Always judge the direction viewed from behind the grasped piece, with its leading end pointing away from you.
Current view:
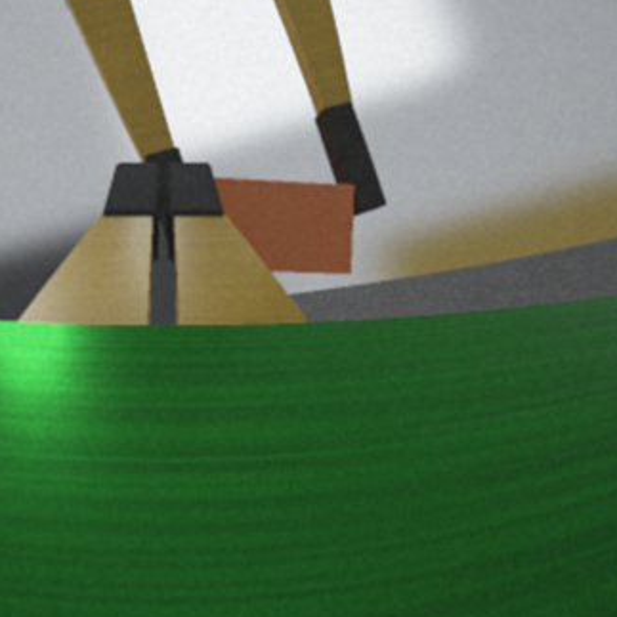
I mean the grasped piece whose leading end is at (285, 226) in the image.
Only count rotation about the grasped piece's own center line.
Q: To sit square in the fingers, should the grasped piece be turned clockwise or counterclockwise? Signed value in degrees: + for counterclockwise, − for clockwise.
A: -19.1
